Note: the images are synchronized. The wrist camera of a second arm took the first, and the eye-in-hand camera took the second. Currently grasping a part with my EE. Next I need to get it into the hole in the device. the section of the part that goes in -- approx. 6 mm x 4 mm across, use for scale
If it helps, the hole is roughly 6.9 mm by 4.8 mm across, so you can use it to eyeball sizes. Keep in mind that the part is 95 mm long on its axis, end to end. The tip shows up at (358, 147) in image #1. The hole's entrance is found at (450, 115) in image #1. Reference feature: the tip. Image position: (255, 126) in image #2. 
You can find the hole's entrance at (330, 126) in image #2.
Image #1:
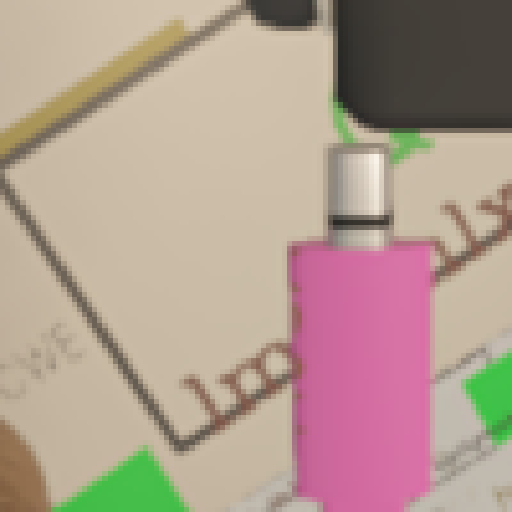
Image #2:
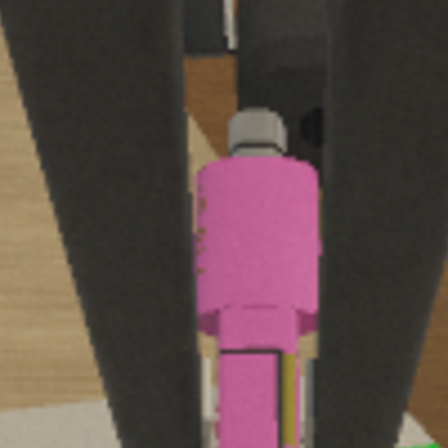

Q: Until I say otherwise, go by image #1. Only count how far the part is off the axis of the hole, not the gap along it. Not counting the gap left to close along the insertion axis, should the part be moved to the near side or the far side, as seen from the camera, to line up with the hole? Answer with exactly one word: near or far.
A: far
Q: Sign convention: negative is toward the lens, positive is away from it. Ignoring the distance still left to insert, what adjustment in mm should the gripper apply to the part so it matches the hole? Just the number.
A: 2.1
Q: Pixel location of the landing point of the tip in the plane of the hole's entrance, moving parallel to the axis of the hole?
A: (357, 120)
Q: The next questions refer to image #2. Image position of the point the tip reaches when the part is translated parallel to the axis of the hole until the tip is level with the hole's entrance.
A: (255, 113)
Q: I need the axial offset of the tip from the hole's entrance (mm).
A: 2.4 mm
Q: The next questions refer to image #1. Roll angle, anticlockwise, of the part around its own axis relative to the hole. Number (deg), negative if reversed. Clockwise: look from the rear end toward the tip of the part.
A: -3
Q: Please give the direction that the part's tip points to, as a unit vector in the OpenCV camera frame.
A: [0.01, -0.90, -0.43]
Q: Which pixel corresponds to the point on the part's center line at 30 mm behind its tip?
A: (362, 467)
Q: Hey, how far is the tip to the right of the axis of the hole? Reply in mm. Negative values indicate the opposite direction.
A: -8.1
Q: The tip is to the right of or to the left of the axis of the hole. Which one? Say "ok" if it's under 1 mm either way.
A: left
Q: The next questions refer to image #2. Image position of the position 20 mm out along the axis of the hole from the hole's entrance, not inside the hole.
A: (335, 241)
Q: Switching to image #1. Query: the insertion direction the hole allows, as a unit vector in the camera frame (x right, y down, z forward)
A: [0.01, -0.90, -0.43]
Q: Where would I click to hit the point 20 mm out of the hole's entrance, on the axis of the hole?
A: (449, 333)
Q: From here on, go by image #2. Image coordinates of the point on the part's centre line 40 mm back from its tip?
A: (257, 373)
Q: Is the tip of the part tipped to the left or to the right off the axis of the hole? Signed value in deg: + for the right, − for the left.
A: 0
